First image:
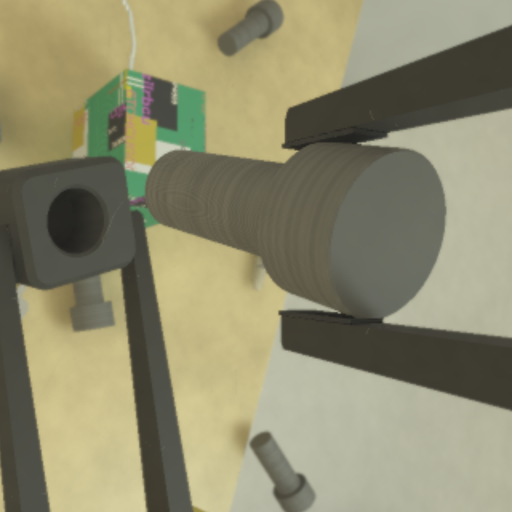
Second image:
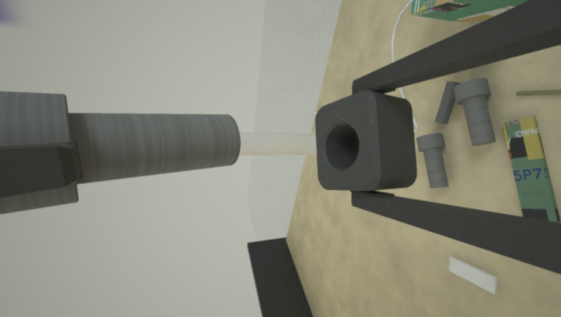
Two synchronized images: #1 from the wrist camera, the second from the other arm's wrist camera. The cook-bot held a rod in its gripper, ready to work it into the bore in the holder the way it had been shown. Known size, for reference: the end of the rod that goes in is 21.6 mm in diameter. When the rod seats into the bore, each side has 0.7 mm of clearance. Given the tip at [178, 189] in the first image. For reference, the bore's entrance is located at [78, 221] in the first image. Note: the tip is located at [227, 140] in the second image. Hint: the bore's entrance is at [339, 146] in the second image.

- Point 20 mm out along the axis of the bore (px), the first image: [110, 223]
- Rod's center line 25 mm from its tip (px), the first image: [235, 202]
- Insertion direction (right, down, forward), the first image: [-0.59, -0.11, 0.80]
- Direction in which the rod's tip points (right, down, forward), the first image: [-0.50, -0.23, 0.83]
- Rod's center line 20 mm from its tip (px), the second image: [179, 142]
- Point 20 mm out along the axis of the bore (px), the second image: [306, 145]
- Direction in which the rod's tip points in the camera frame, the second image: [0.78, -0.09, 0.61]
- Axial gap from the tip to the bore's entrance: 53.2 mm
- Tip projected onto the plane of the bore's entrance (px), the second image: [324, 144]
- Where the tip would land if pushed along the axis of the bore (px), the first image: [78, 188]
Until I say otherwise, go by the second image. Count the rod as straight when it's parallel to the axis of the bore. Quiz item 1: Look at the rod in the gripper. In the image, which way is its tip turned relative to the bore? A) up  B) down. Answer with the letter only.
A
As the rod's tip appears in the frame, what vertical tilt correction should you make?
Tip tilted down
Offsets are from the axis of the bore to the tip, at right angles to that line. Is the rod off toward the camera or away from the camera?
away from the camera
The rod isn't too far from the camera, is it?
Yes, it is.
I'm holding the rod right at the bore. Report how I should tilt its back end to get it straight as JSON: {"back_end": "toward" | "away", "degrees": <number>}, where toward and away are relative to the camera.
{"back_end": "away", "degrees": 7}
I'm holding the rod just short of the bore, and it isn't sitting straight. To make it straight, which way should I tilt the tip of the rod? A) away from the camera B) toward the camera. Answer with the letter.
B
